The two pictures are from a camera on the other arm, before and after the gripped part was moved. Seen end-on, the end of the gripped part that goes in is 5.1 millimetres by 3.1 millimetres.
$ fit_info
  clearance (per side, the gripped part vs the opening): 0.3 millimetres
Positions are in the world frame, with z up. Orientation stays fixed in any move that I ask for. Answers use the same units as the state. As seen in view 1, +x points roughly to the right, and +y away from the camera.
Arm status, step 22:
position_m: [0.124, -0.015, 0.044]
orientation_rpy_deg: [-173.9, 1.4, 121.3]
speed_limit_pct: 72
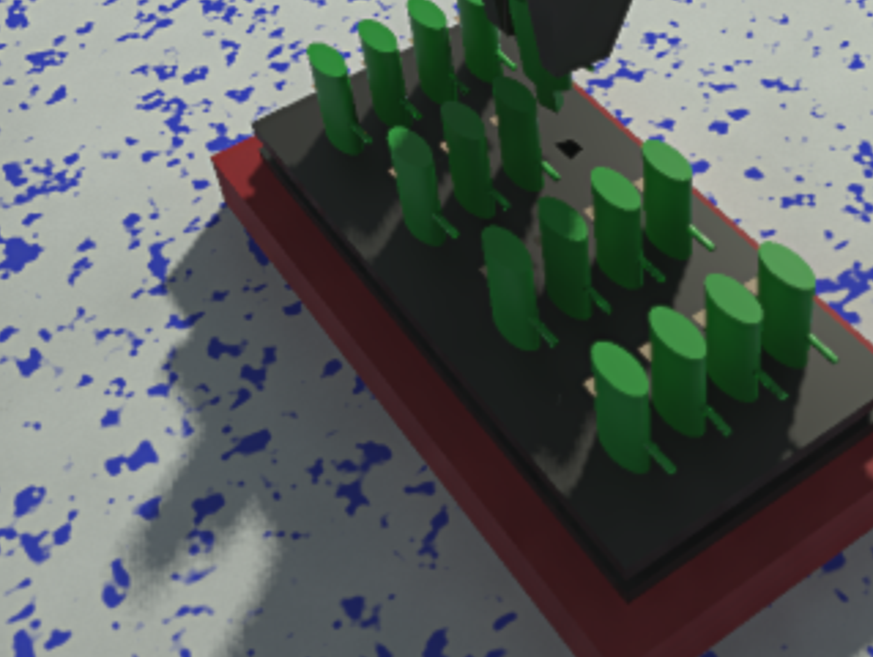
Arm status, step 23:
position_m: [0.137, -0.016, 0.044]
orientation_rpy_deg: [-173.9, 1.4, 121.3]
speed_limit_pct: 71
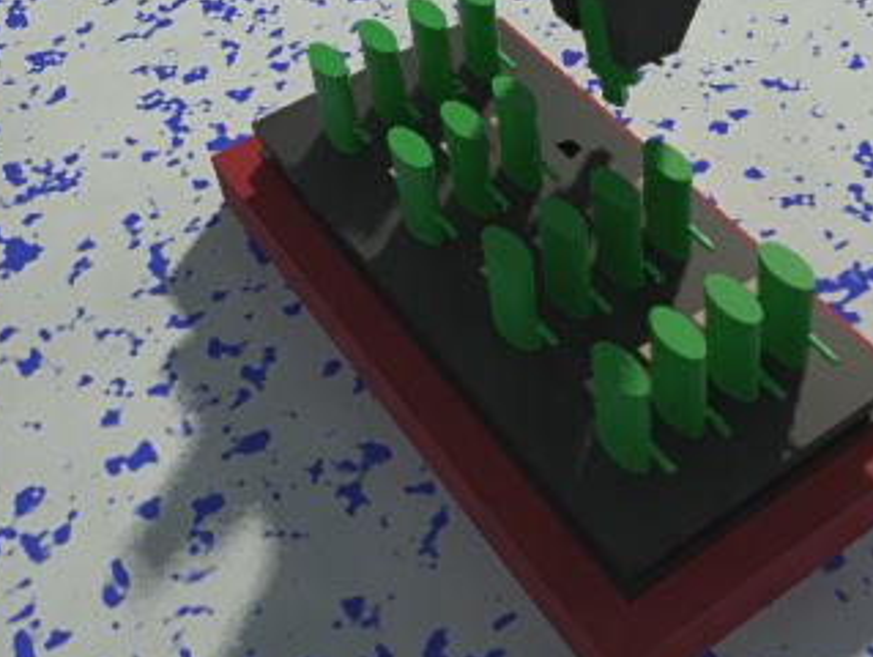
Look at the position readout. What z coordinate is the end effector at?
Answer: 0.044 m
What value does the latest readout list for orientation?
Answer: [-173.9, 1.4, 121.3]
